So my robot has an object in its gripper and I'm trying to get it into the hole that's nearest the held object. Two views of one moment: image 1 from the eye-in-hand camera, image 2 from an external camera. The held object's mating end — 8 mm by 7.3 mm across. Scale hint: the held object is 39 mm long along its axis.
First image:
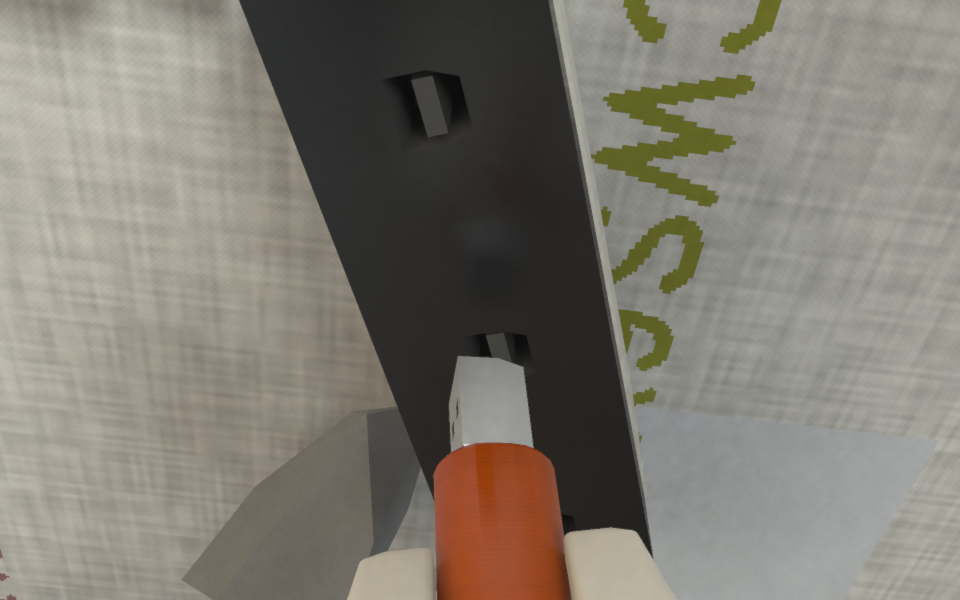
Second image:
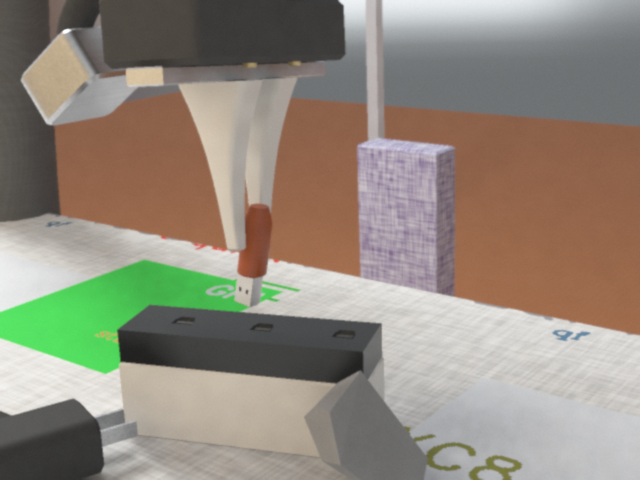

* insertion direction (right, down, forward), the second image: [0.04, 0.96, 0.29]
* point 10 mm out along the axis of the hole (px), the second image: (261,303)
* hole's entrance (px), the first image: (500,358)

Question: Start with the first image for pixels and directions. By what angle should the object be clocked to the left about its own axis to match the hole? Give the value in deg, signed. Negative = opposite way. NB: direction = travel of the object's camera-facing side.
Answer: 21

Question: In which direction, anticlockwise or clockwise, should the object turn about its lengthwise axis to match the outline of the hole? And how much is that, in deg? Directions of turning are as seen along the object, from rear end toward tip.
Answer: anticlockwise, 21°
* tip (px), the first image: (486,380)

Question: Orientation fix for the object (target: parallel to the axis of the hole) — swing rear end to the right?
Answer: no

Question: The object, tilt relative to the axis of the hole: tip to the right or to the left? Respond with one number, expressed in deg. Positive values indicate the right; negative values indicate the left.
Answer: -6

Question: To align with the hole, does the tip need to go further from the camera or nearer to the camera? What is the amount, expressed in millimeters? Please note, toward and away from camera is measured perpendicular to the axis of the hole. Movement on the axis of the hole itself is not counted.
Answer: further, 5.1 mm

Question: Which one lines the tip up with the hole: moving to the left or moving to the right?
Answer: right
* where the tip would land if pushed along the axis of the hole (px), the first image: (488,325)
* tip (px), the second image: (248,302)
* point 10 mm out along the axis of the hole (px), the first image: (498,415)
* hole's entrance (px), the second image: (262,327)

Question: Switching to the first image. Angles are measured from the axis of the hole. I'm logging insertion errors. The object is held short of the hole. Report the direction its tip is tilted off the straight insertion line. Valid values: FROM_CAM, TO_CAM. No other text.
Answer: TO_CAM

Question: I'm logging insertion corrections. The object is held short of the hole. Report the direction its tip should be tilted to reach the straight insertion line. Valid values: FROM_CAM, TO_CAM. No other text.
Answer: FROM_CAM
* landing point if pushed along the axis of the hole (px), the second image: (249,326)
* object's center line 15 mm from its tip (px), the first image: (495,496)

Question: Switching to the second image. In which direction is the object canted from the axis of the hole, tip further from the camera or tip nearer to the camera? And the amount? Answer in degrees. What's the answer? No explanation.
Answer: 0°
